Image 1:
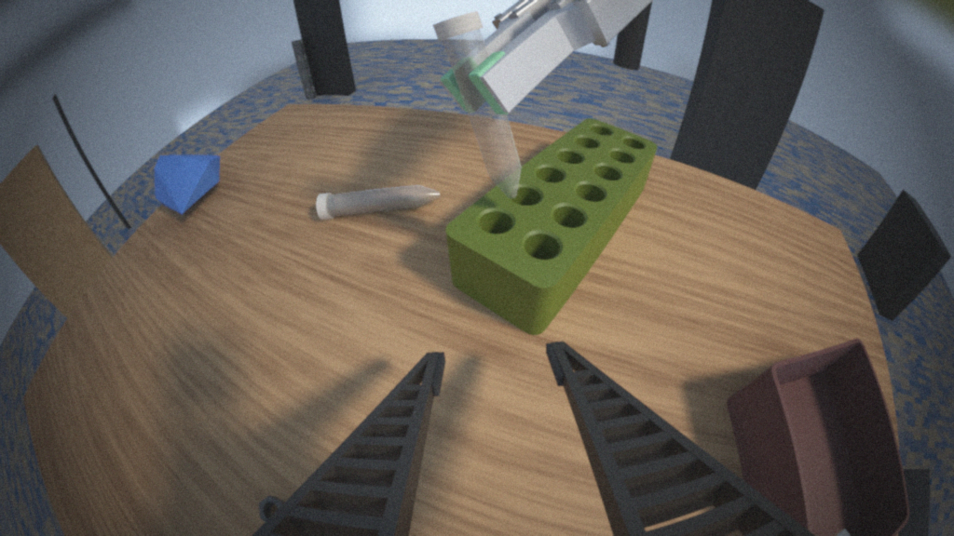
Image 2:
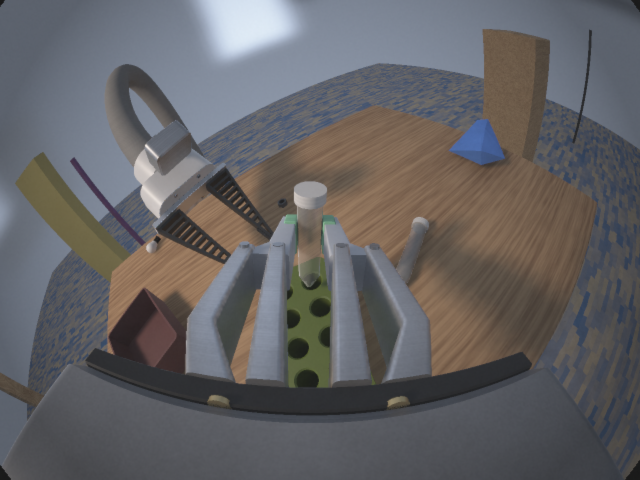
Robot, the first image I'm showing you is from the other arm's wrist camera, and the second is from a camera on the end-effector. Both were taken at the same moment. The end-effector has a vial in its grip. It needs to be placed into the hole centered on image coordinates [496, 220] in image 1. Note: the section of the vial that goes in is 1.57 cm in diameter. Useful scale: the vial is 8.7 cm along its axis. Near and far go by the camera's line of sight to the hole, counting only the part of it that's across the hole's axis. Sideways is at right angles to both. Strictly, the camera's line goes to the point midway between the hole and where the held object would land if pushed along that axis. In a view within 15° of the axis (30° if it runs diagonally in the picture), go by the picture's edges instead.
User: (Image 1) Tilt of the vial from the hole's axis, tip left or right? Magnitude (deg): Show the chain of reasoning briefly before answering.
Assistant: Tip at [512, 196]
50 mm back along its center line: [482, 98]
If it were straight, that would be at [516, 100]
The difference has a component of 34.8 px left
At about 2.44 px/mm, that's 34.8 / 2.44 = 14.3 mm
Its tail end leans asin(14.3 / 50) = 17° that way, so its tip points right
Final answer: Right, 17°

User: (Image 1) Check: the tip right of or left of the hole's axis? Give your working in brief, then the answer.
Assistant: Tip at [512, 196], hole at [496, 220]
Gap along the axis ≈ 9.8 mm
Pushed straight in, it lands at [511, 211]
Its miss has a component of 15.0 px right
Scale that way ≈ 2.02 px/mm
Offset = 15.0 / 2.02 = 7.4 mm
Final answer: Right

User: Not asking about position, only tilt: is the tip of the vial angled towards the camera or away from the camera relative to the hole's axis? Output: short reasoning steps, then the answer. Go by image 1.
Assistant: If it were straight, the vial would be seen about 52° from end-on
It's seen about 62° from end-on
Its tail end leans 62 - 52 = 10° away from the camera, so its tip points towards the camera
Final answer: Towards

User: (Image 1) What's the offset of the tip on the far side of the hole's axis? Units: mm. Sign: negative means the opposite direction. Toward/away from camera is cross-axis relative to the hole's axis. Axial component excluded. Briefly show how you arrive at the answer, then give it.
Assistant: Image 1: tip at [512, 196], hole at [496, 220]
Image 2: tip at [309, 285], hole at [311, 280]
Let g be the gap along the axis, d the offset away from image 1's camera, and s the offset to the right in image 1
s ≈ 7.4 mm
In image 1 it looks 11.8 mm out along the axis: 0.74 g + 0.67 d - 0.02 s = 11.8
In image 2 it looks -2.1 mm out along the axis: 0.58 g - 0.74 d - 0.35 s = -2.1
Solving: g = 9.8 mm, d = 7.0 mm
Final answer: 7.0
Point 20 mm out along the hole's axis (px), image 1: [496, 187]
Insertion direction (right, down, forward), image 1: [0.02, 0.65, 0.76]
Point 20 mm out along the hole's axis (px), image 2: [304, 267]
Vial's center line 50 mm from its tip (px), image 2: [309, 238]
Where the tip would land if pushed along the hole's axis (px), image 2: [312, 290]
